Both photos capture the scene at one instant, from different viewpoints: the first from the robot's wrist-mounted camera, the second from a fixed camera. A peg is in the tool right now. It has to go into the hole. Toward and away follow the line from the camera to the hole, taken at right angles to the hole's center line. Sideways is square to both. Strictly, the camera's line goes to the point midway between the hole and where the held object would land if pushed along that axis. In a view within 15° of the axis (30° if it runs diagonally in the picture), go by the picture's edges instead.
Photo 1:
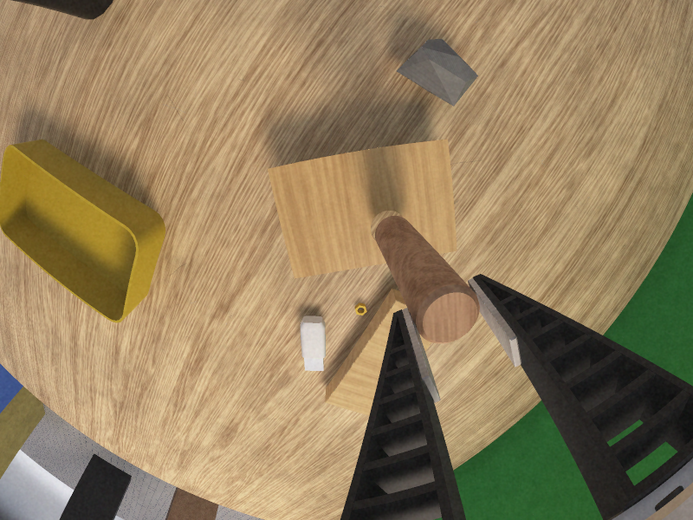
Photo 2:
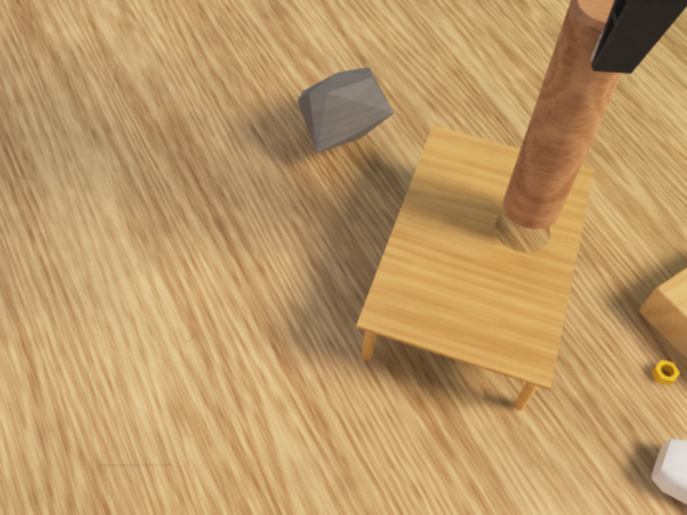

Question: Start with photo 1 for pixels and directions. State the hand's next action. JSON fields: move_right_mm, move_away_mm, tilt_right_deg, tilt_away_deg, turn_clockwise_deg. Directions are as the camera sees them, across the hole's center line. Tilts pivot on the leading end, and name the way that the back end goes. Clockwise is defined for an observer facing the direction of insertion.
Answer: {"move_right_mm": -1.2, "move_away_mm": -0.2, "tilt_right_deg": -3, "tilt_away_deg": 0, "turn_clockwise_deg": 0}

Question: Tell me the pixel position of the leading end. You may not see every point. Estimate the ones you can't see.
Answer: [393, 233]

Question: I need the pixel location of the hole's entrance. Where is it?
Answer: [388, 228]

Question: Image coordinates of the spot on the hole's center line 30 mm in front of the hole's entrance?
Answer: [395, 242]

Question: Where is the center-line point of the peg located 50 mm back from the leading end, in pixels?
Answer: [412, 261]

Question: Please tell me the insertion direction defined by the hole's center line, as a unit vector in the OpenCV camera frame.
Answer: [-0.02, -0.38, 0.92]

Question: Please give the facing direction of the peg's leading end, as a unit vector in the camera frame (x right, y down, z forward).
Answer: [-0.06, -0.36, 0.93]

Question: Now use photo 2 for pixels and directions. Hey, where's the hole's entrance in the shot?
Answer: [522, 230]

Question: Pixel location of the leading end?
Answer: [530, 210]

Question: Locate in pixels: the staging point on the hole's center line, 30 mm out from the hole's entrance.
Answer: [539, 189]

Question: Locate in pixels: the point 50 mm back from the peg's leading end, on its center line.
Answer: [561, 128]

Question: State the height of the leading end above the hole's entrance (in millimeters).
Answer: 14 mm

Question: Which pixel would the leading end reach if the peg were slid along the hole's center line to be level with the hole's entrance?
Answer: [522, 228]

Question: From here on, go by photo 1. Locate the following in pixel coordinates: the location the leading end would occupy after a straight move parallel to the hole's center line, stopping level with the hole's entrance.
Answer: [390, 227]
